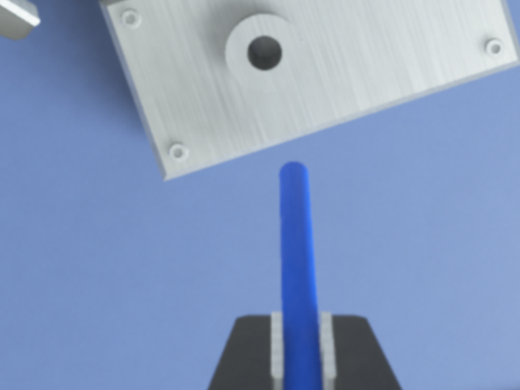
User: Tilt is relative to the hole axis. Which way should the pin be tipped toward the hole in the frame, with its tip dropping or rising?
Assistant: dropping
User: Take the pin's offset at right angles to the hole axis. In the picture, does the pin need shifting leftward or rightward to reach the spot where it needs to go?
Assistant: It needs shifting leftward.
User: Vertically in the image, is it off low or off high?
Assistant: Low
